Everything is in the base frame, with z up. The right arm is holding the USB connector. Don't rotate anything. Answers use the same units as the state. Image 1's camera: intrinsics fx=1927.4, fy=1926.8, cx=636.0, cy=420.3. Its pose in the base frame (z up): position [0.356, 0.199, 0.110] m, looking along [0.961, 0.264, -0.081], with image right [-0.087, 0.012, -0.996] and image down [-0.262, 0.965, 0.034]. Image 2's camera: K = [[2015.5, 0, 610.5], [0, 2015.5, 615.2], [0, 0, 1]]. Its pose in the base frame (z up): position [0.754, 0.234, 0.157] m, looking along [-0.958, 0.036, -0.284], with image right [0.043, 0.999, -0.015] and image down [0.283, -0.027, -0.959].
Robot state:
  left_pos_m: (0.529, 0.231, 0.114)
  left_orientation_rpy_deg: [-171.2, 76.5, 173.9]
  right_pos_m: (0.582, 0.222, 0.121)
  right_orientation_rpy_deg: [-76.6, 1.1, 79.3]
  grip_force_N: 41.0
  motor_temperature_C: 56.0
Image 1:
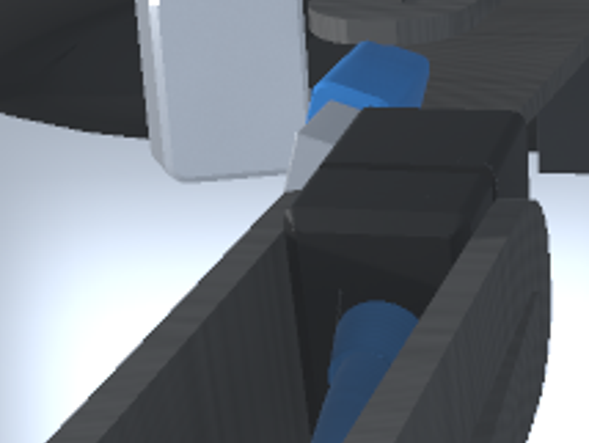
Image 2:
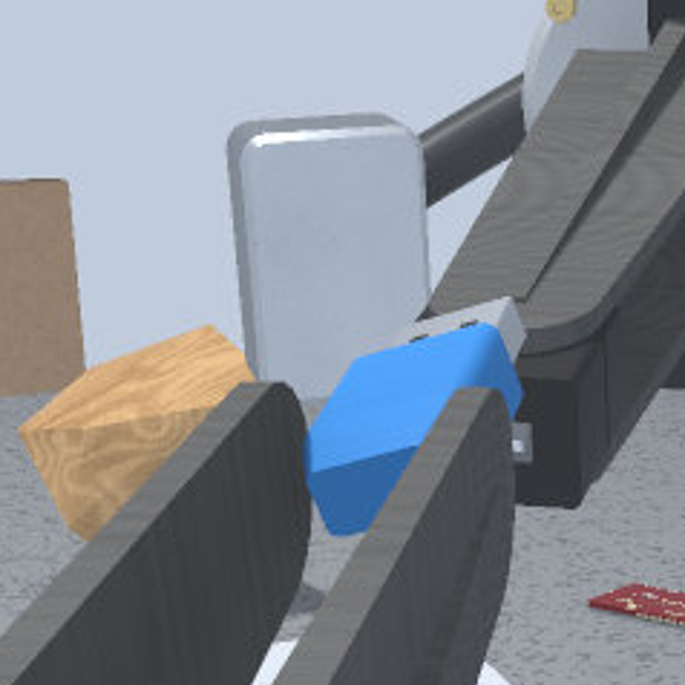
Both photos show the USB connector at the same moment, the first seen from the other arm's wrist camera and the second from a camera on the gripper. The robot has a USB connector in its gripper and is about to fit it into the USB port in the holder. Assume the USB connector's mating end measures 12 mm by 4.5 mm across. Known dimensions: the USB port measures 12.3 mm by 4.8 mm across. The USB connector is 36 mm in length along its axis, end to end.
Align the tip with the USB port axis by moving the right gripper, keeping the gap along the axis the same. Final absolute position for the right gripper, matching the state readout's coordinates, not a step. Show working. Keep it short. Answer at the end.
Now at (0.582, 0.222, 0.121)
Move by (-0.005, -0.003, -0.018)
x: 0.582 - 0.005 = 0.577
y: 0.222 - 0.003 = 0.219
z: 0.121 - 0.018 = 0.103
So: (0.577, 0.219, 0.103)
